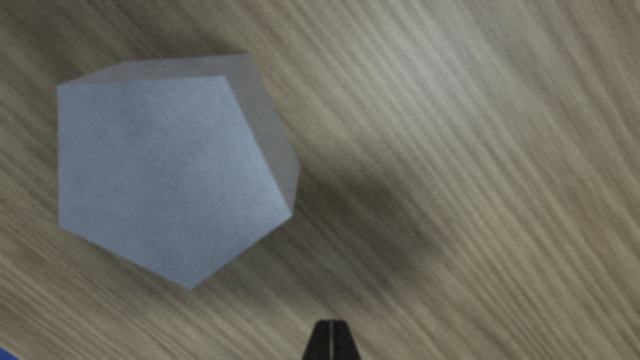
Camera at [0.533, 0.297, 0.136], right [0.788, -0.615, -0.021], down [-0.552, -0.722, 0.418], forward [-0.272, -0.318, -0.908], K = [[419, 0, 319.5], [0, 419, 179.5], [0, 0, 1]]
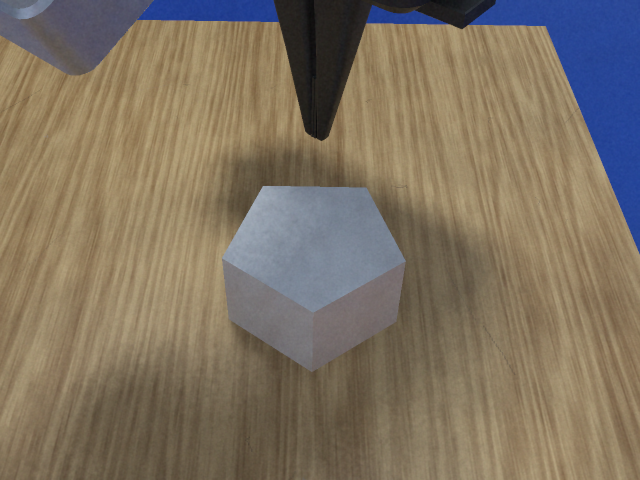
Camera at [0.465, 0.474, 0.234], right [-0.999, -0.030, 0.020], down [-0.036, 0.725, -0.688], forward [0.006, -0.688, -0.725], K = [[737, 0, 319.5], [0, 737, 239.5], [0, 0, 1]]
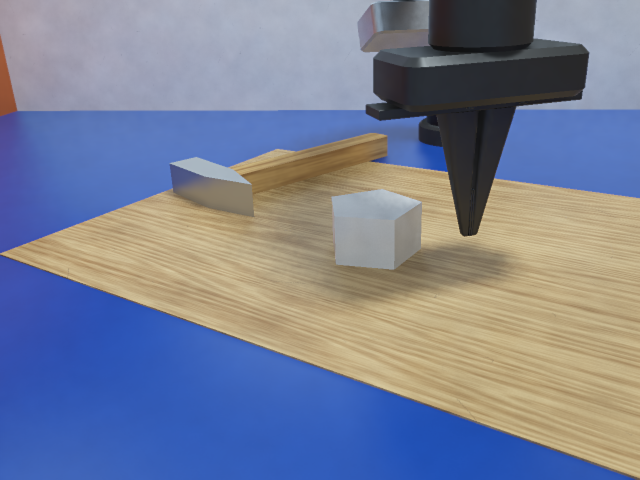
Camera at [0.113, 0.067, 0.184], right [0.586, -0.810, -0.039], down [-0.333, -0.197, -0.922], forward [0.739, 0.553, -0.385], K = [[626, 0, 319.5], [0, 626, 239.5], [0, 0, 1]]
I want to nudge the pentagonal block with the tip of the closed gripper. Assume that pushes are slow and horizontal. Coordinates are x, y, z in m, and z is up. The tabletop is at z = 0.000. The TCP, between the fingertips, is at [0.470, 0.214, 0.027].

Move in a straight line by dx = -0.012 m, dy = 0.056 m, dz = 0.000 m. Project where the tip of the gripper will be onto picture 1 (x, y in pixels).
[190, 229]

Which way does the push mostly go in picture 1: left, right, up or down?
left

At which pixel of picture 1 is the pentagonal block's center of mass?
[186, 161]

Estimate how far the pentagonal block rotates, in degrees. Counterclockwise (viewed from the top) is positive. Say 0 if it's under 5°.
-18

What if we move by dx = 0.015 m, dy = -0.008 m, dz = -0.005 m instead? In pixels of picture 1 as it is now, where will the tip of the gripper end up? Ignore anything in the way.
[378, 307]
